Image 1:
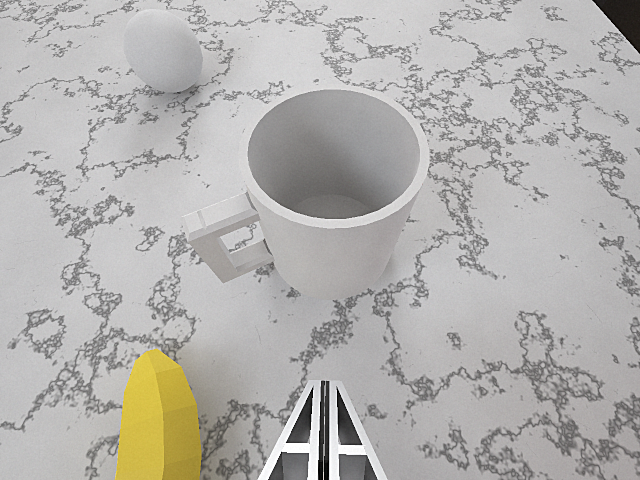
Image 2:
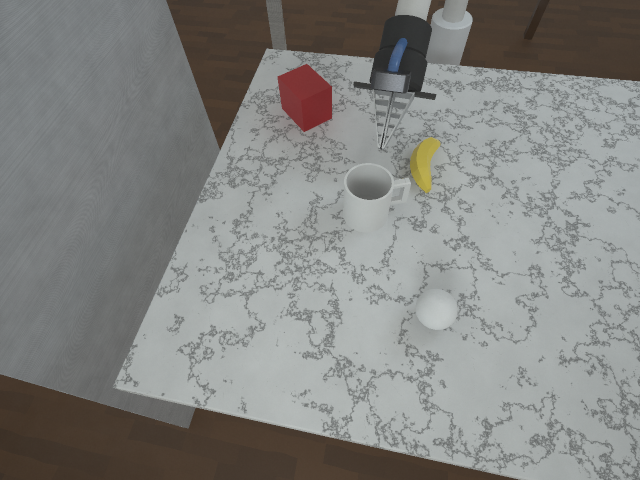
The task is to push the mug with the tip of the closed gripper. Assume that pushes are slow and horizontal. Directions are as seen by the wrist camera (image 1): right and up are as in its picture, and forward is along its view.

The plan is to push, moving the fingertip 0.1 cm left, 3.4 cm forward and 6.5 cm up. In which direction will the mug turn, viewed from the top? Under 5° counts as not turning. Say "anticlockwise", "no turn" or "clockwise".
no turn

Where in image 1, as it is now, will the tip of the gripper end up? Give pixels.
[320, 200]

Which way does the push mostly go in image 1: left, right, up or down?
up

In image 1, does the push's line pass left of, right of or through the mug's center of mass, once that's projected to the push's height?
Through it

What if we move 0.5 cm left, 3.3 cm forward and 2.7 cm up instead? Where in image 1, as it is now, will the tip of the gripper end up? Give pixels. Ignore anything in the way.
[311, 291]

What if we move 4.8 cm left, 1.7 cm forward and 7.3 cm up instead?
[189, 172]

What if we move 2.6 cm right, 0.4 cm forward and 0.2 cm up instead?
[406, 386]
